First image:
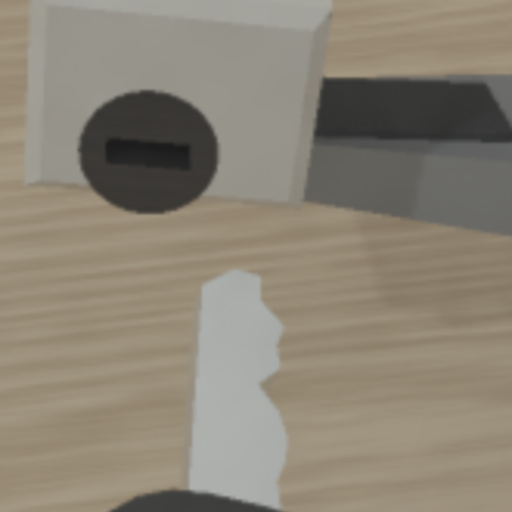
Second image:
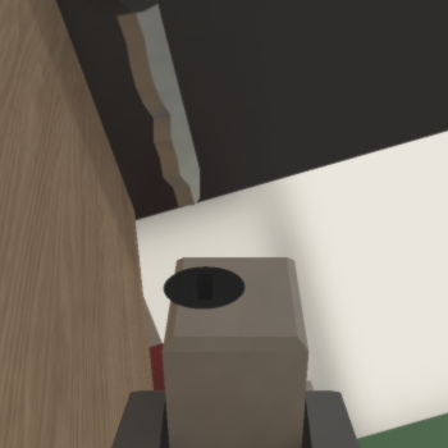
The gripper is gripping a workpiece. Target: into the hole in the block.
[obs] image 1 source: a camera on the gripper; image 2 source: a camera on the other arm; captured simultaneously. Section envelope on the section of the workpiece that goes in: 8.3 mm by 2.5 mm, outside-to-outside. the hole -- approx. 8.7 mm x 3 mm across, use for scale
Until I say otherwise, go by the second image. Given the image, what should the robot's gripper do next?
Swing the workpiece's tail end 12 degrees right and 2 degrees toward the camera, pivoting on its tip. Turn it 13 degrees counterclockwise, as seen from its tail end. Move the workpiece 1.9 mm right and 9.2 mm away from the camera. Then guide it straight in.

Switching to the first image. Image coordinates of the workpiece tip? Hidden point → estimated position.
[242, 281]

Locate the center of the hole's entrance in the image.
[148, 154]

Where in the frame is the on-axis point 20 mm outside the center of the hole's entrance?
[142, 261]

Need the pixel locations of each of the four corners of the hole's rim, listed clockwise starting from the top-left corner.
[106, 137], [193, 145], [190, 170], [104, 162]

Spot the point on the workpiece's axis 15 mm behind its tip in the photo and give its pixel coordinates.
[237, 406]

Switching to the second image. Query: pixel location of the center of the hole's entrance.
[204, 286]

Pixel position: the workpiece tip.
[189, 202]

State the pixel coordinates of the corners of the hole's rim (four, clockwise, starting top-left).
[197, 274], [213, 274], [211, 300], [194, 300]

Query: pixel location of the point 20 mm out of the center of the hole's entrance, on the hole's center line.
[200, 178]

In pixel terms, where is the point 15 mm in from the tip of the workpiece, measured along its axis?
[161, 99]

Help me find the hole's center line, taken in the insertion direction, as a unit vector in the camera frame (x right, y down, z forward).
[0.00, 0.84, 0.55]

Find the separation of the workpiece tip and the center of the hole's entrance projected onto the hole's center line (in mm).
20.0

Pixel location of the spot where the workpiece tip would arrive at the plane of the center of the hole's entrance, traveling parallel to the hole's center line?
[194, 316]

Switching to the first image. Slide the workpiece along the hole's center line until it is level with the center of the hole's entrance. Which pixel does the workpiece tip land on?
[238, 173]

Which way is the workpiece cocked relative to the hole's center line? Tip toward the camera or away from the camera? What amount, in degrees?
12 degrees toward

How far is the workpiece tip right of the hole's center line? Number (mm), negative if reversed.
9.2

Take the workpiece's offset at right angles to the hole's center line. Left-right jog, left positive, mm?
9.2 mm
